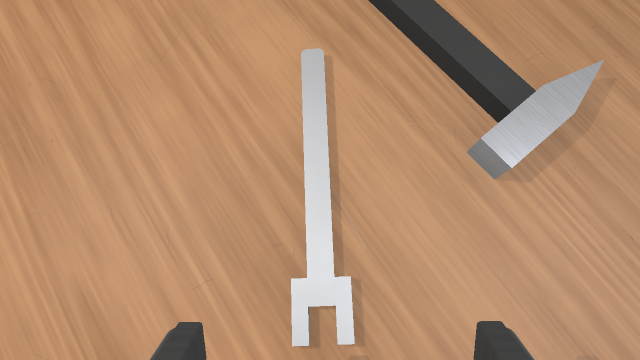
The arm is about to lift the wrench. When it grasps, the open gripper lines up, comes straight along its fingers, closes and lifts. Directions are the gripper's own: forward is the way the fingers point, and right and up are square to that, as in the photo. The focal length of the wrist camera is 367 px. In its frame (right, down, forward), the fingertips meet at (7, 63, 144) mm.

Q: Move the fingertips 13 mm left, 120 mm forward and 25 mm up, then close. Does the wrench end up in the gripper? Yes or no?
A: Yes

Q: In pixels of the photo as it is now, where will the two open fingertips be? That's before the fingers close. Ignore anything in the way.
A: (240, 194) and (393, 192)
